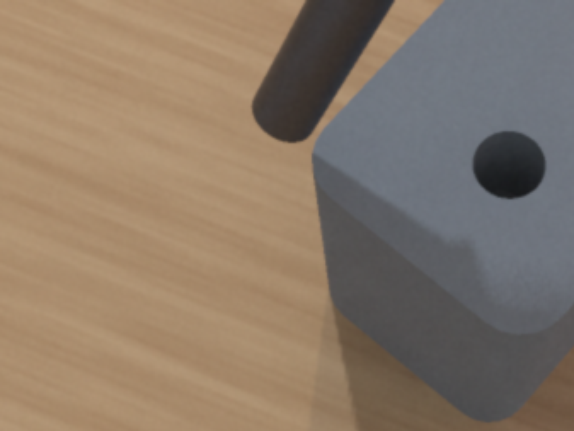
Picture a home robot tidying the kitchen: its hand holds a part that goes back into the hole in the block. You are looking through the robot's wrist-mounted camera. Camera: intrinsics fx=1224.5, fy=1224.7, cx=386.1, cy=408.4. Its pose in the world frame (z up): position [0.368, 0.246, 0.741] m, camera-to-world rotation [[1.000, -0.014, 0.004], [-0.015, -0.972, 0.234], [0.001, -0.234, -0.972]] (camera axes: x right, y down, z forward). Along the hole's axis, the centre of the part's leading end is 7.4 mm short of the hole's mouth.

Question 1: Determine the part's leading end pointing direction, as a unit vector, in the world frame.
[-0.41, -0.18, -0.89]
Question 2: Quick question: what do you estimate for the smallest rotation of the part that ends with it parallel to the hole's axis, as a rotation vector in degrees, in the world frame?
[11, -24, 0]
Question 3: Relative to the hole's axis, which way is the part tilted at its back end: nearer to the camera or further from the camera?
Further
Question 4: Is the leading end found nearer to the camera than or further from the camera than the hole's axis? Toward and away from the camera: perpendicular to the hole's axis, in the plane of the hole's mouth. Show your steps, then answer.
Leading end at [281, 118], hole at [509, 164]
Gap along the axis ≈ 7.4 mm
Pushed straight in, it lands at [286, 145]
Its miss has a component of 14.4 px further from the camera
Scale that way ≈ 7.44 px/mm
Offset = 14.4 / 7.44 = 1.9 mm
Answer: Further
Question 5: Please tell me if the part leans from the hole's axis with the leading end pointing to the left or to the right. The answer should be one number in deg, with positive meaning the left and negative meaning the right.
+24
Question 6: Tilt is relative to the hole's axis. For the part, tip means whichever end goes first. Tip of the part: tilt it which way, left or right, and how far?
24° to the right
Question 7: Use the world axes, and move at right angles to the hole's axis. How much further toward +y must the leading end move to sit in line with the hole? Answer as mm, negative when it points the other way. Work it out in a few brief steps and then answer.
Move to the right ≈ 27.7 mm, along [1.00, -0.04, 0.00]
Move further from the camera ≈ -1.9 mm, along [0.04, 1.00, 0.00]
y: 27.7 × -0.04 + -1.9 × 1.0 = -3.0 mm
Answer: -3.0
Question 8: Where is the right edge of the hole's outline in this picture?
[545, 165]
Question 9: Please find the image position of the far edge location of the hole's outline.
[509, 131]
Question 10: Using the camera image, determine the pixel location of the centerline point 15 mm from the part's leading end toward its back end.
[328, 37]
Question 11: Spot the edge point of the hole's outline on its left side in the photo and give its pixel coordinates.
[472, 164]
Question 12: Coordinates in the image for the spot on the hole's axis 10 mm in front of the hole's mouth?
[517, 127]
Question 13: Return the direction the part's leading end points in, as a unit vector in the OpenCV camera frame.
[-0.41, 0.39, 0.83]
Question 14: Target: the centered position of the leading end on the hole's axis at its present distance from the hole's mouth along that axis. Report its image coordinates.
[515, 137]
